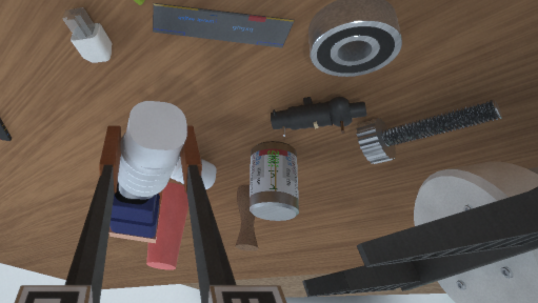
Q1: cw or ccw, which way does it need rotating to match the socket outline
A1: cw
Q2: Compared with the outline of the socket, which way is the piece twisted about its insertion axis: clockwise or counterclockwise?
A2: It's twisted counterclockwise.
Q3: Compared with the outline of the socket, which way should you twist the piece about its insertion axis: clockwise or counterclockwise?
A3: Twist it clockwise.
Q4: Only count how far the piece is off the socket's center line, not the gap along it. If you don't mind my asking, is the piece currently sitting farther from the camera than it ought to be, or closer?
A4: closer
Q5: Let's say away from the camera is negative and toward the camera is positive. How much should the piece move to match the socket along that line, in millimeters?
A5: -1 mm
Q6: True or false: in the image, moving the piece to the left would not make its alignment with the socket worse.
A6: True
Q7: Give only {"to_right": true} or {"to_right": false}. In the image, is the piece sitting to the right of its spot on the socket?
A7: {"to_right": true}
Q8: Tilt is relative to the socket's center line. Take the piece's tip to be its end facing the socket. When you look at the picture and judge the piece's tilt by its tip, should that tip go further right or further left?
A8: The tip should go further right.
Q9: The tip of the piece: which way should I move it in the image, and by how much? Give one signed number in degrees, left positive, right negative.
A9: -9.3°
